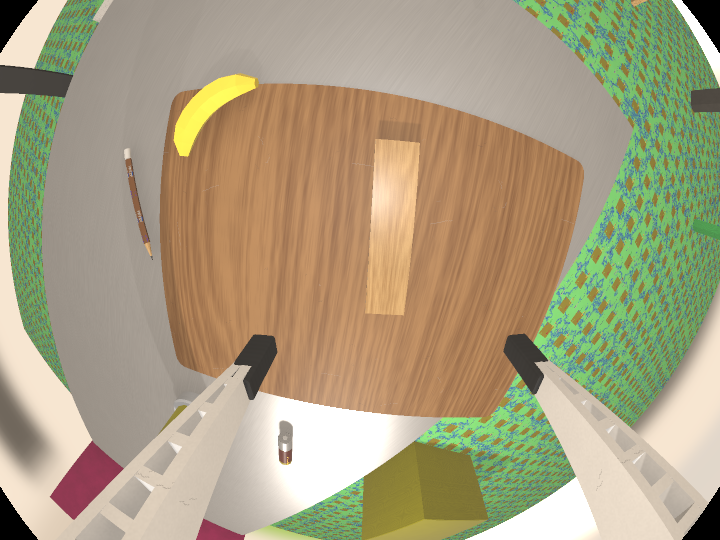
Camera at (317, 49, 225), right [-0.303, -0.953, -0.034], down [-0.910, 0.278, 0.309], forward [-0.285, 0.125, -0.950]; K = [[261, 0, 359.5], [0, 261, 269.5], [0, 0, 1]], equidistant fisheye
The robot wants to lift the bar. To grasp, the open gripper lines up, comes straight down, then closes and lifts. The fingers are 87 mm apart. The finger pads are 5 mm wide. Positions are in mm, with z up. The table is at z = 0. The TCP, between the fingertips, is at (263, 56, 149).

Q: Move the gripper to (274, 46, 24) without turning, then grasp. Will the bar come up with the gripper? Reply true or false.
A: false
